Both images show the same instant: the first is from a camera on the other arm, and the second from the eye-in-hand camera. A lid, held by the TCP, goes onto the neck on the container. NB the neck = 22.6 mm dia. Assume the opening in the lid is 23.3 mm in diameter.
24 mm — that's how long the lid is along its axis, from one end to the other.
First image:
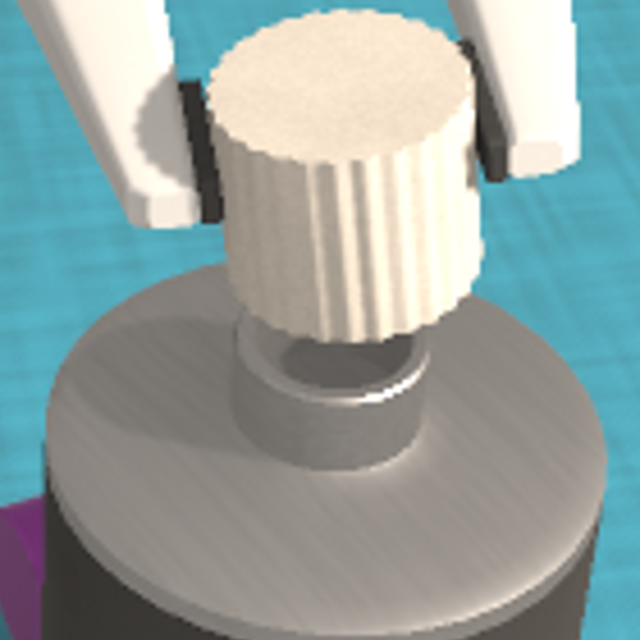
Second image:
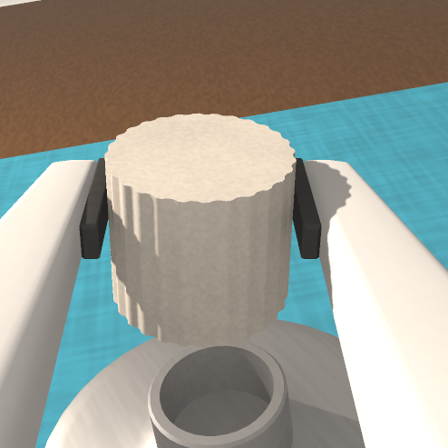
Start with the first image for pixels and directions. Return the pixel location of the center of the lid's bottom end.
(353, 259)
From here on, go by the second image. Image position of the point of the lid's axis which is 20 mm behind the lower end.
(200, 174)
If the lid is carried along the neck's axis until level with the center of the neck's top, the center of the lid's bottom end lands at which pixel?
(213, 361)
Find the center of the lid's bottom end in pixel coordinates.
(200, 284)
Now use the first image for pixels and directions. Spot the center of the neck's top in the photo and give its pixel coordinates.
(332, 335)
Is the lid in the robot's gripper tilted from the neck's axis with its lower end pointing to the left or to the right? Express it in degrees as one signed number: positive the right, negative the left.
8.1
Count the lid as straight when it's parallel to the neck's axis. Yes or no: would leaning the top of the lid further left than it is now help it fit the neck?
no
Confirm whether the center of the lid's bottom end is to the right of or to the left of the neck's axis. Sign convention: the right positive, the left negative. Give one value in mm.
1.6
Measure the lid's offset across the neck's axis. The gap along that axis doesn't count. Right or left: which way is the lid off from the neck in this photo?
It's off to the right.
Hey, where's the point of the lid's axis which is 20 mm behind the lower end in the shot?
(340, 112)
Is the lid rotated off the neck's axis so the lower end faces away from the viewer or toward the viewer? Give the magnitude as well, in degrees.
away, 1.4°
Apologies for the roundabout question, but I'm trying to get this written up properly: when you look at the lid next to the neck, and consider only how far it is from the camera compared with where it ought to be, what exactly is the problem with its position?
It's too close to the camera
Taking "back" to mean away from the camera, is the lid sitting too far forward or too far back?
too far forward
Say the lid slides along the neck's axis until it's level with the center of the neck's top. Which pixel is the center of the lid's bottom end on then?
(343, 368)
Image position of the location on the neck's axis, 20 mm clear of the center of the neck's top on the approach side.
(345, 196)
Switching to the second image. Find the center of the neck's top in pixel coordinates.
(216, 387)
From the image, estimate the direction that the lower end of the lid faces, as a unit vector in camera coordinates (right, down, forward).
[0.00, 0.92, 0.39]
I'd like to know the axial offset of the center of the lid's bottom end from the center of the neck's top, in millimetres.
15.8 mm
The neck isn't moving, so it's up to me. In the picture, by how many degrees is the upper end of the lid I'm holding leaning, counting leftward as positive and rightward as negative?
-8.1°
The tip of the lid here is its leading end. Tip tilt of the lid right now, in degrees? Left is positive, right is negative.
+8.1°
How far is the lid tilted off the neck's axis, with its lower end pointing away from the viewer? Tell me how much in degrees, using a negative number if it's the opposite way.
1.3
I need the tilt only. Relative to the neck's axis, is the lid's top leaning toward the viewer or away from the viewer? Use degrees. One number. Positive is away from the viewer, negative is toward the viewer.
-1.3
